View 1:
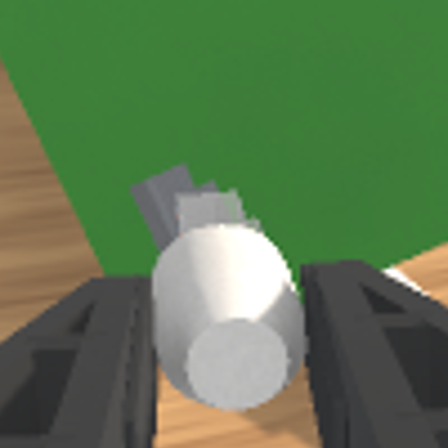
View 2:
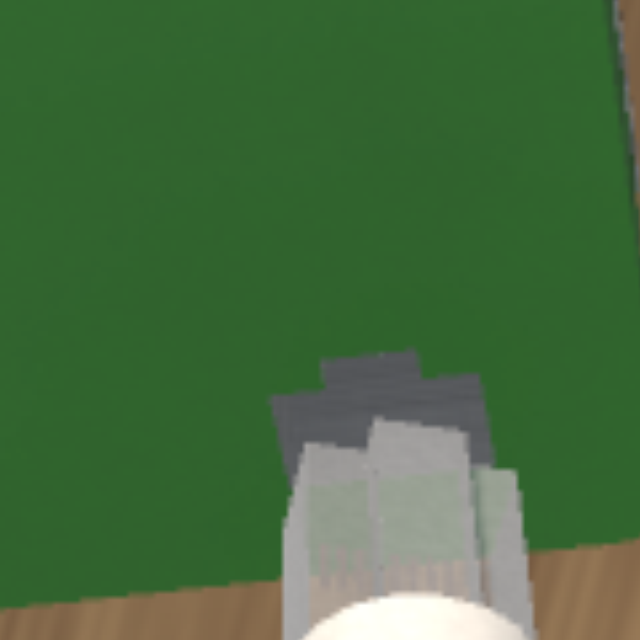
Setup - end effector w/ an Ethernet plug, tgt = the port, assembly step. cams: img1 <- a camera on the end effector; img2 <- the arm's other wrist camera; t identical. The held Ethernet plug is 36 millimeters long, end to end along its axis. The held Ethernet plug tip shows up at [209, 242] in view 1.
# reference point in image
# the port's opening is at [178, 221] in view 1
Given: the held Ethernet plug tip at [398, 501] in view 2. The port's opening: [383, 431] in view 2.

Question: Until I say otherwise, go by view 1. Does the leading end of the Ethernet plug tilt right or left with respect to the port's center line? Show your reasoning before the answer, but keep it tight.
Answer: Leading end at [209, 242]
30 mm back along its center line: [232, 341]
If it were straight, that would be at [212, 332]
The difference has a component of 19.5 px right
At about 10.87 px/mm, that's 19.5 / 10.87 = 1.8 mm
Its tail end leans asin(1.8 / 30) = 3° that way, so its leading end points left
Answer: Left

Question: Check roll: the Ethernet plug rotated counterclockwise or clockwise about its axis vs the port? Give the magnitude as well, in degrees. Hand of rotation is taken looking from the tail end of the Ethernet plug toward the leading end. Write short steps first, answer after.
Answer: Across its leading end, its midline runs from [170, 246] to [249, 239]
Matched to the port, that would run from [173, 259] to [245, 226]
So it's rolled about 21° clockwise
Answer: 21° clockwise

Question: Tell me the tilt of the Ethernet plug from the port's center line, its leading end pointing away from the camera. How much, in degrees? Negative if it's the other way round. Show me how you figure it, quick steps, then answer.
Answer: Leading end at [209, 242]
30 mm back along its center line: [232, 341]
If it were straight, that would be at [212, 332]
The difference has a component of 8.8 px farther from the camera
At about 10.22 px/mm, that's 8.8 / 10.22 = 0.9 mm
Its tail end leans asin(0.9 / 30) = 2° that way, so its leading end points closer to the camera
Answer: -2
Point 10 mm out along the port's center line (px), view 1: [177, 244]
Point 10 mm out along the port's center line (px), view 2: [381, 552]
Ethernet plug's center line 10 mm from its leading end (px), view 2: [406, 626]
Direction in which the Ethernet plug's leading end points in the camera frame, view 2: [-0.04, -0.52, 0.85]
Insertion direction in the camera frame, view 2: [0.00, -0.56, 0.83]
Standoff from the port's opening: 9.7 mm
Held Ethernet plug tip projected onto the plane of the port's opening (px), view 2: [398, 384]
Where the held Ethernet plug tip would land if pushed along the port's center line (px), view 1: [209, 220]
